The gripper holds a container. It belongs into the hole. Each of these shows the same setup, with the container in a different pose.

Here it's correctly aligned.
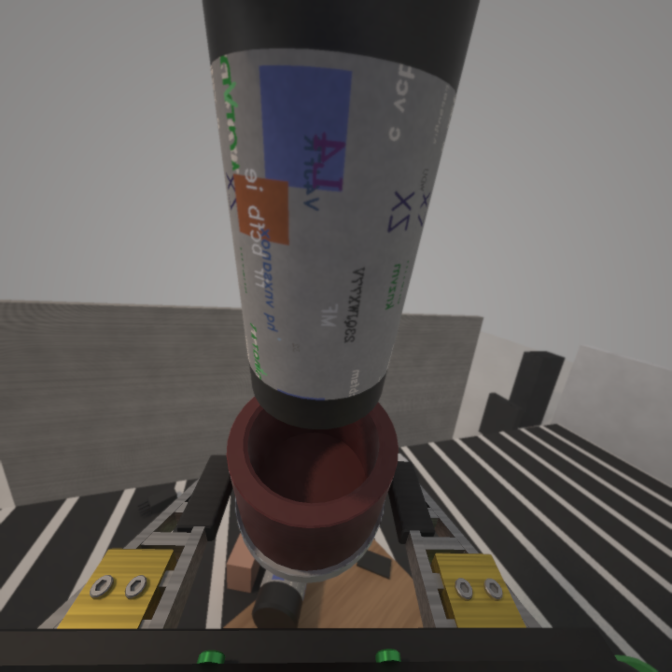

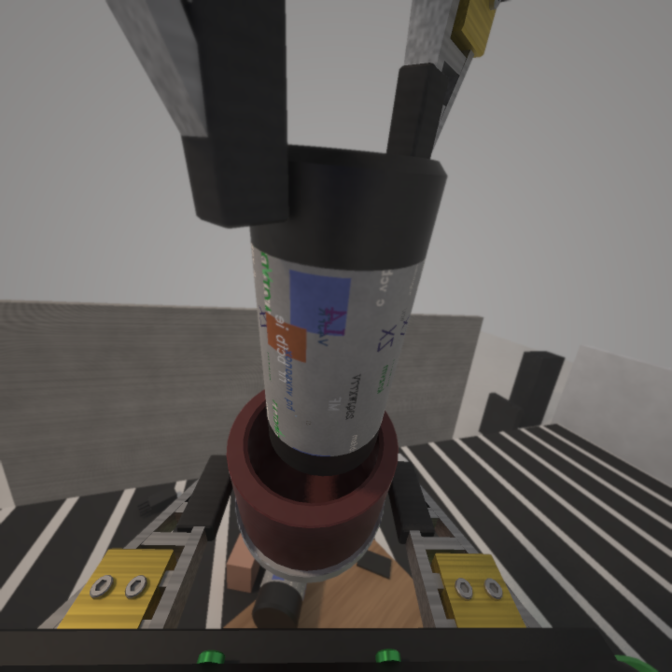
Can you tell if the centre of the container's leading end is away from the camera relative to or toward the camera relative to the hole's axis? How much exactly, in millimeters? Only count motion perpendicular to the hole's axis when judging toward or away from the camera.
Away, 2 mm
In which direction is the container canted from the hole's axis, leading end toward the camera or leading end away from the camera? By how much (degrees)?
0°
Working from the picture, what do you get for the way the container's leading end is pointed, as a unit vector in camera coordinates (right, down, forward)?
[-0.08, 0.83, 0.55]
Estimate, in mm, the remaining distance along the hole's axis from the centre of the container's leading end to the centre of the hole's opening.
0 mm
